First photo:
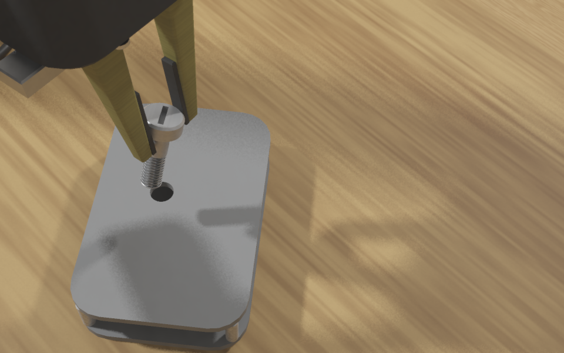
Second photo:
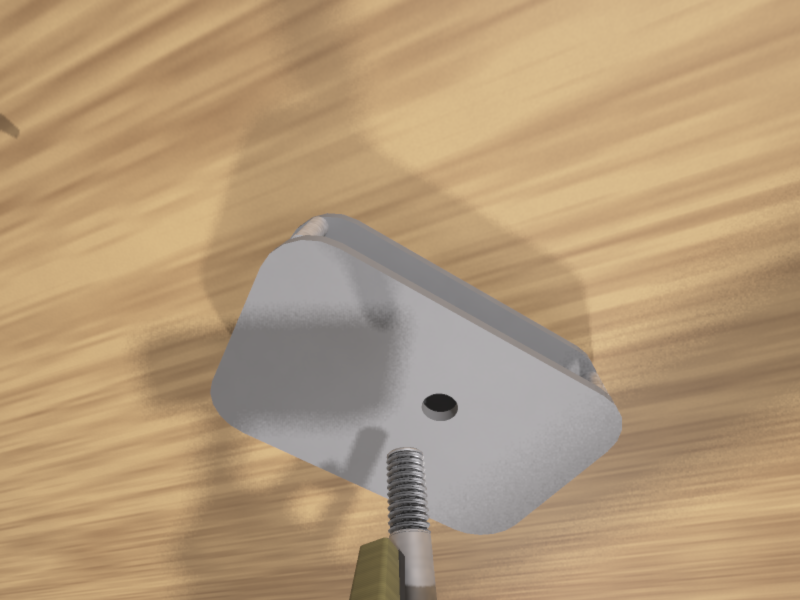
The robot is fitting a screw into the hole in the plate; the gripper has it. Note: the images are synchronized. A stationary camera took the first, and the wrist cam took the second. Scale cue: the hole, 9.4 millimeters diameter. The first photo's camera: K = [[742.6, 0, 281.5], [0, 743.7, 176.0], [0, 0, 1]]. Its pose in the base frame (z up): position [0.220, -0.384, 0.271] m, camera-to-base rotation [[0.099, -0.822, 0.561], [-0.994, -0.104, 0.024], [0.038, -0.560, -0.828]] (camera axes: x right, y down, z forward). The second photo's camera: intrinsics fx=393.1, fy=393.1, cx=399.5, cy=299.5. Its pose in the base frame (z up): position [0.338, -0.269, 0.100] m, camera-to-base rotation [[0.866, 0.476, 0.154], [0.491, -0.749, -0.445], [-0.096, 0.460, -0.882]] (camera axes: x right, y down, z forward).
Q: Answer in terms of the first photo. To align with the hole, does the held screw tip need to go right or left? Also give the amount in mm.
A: 3 mm right

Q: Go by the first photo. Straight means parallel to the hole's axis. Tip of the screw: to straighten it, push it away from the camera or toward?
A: Away

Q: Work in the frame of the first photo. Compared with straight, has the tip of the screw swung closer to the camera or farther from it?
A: closer

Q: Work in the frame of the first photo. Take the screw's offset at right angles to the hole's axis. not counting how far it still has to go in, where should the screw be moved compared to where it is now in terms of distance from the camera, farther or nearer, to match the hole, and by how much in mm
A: farther, 8 mm

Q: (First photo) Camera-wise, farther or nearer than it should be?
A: Nearer
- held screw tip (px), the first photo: (151, 181)
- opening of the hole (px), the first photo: (161, 191)
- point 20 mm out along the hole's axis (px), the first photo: (156, 162)
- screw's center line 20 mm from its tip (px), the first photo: (158, 140)
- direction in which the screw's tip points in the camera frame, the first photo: [-0.24, 0.73, 0.64]
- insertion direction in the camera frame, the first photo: [-0.04, 0.56, 0.83]
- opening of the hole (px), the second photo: (439, 407)
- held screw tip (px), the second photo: (404, 454)
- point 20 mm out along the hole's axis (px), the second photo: (439, 473)
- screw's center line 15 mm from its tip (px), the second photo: (409, 535)
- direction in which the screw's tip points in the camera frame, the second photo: [-0.05, -0.70, 0.71]
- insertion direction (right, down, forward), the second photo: [0.10, -0.46, 0.88]
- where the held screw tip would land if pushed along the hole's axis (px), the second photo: (411, 391)
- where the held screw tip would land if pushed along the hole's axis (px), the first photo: (156, 210)

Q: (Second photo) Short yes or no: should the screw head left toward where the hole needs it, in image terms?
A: No

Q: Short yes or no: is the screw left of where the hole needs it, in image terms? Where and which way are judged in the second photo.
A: Yes
